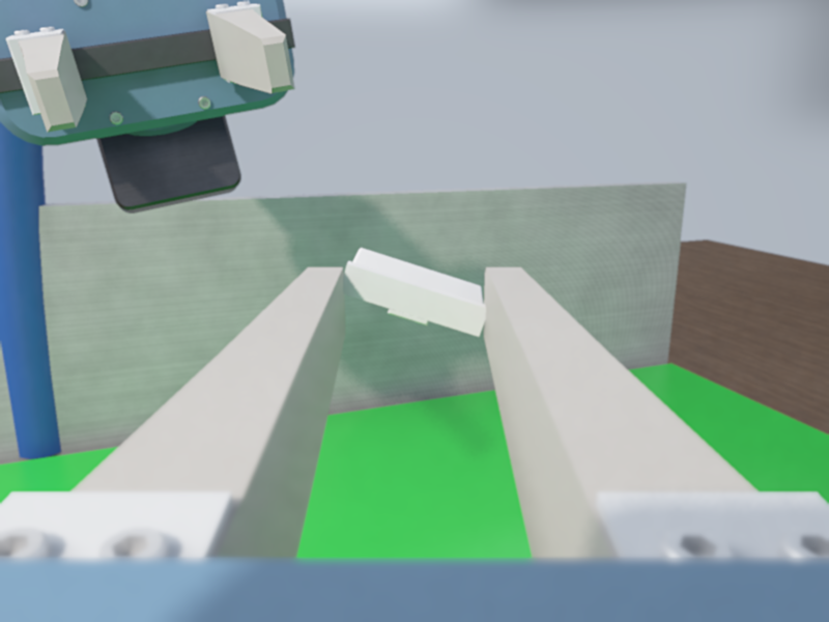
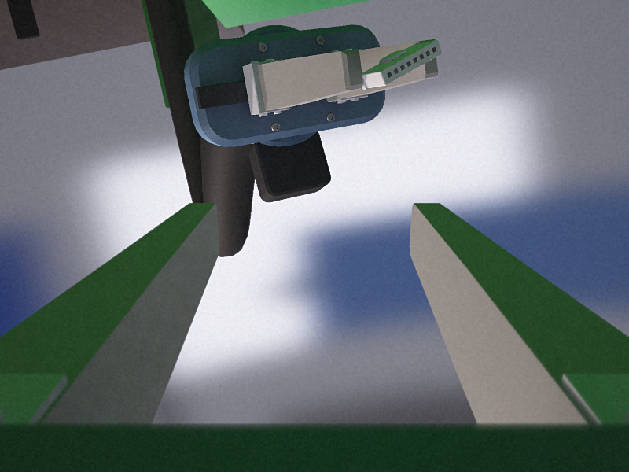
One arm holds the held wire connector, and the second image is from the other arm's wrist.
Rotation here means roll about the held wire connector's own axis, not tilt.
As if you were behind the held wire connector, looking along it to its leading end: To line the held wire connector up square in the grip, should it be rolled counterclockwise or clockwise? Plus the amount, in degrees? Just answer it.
17.6 degrees counterclockwise

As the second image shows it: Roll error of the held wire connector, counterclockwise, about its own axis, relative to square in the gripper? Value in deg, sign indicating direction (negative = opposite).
17.6

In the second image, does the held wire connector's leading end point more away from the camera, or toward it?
Toward

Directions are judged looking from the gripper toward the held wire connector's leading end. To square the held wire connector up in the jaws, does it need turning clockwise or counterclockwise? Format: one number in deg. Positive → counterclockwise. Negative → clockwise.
17.6

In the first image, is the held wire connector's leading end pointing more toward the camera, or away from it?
Away
